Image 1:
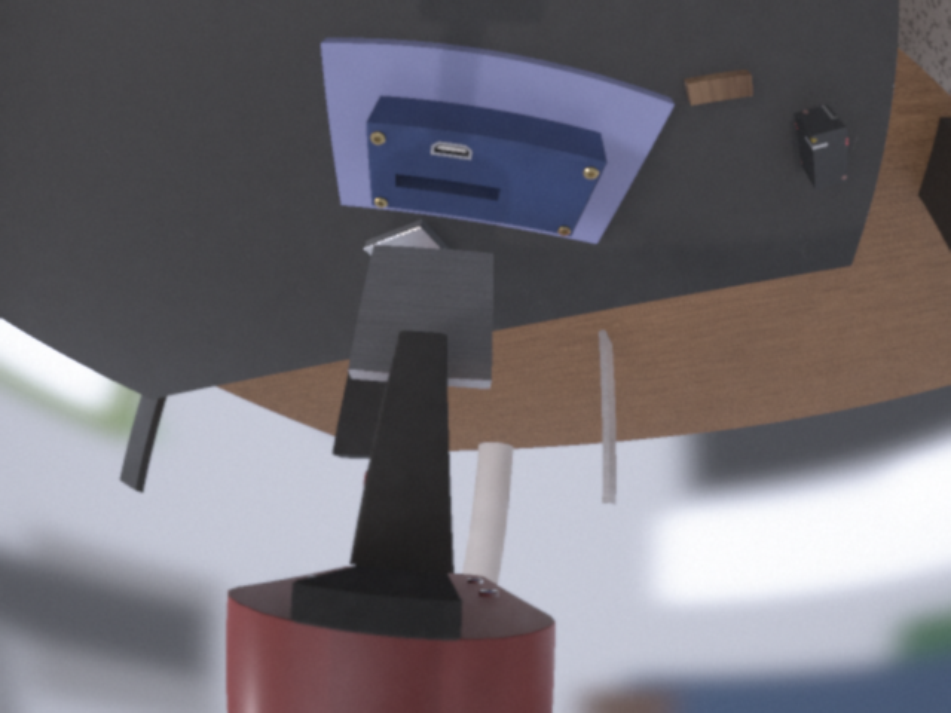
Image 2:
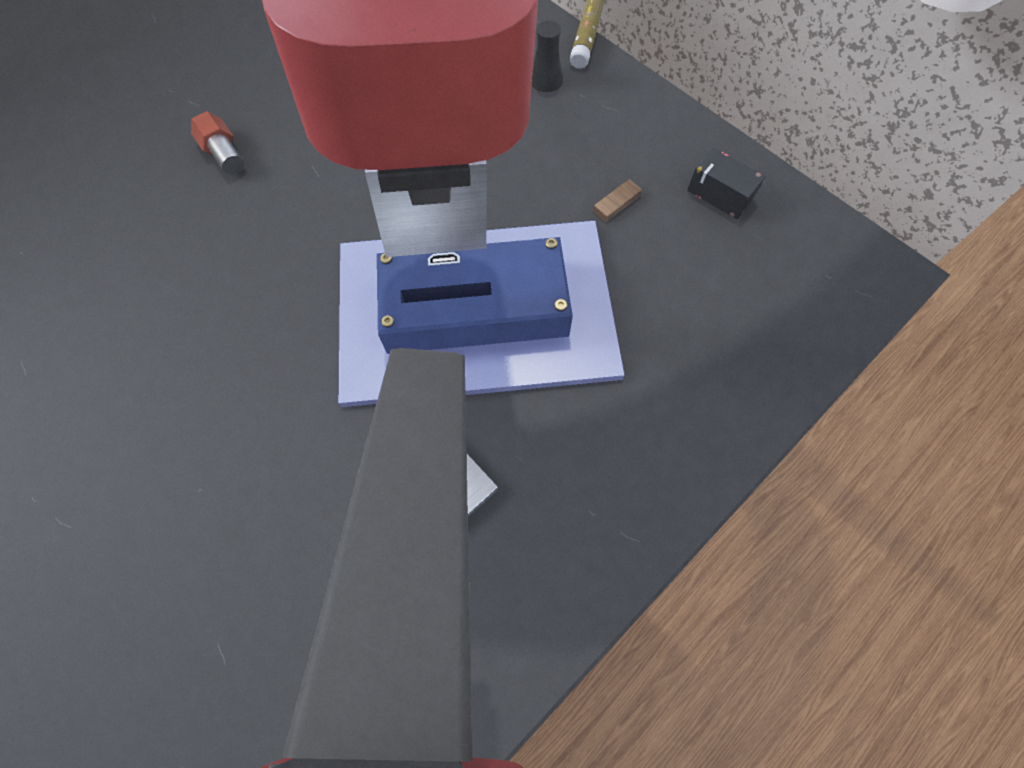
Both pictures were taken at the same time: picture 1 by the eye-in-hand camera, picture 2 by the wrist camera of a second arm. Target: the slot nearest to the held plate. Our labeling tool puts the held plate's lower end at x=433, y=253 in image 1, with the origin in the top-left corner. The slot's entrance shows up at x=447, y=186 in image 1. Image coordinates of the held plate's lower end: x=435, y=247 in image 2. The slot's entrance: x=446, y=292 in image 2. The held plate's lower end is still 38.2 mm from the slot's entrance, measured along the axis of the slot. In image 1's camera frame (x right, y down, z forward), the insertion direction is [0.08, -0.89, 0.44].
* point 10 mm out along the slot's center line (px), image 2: x=443, y=281

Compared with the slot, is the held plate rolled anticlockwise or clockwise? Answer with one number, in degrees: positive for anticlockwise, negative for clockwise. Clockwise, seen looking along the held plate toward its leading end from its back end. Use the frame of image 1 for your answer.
2

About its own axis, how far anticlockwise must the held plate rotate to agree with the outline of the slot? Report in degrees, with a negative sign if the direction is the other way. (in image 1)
-2

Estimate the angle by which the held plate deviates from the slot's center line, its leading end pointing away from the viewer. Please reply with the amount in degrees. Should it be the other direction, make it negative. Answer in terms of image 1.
2

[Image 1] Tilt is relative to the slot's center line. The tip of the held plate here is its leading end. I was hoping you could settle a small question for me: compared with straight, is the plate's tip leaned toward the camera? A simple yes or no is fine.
No
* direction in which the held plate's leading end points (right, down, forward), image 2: [-0.04, 0.42, 0.91]
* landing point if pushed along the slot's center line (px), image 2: x=445, y=292
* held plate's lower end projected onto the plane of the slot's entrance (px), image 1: x=446, y=186
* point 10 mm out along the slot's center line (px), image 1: x=443, y=202
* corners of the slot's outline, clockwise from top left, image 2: x=400, y=290, x=490, y=281, x=491, y=294, x=400, y=303
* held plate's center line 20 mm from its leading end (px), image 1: x=428, y=297
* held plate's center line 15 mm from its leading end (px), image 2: x=433, y=224
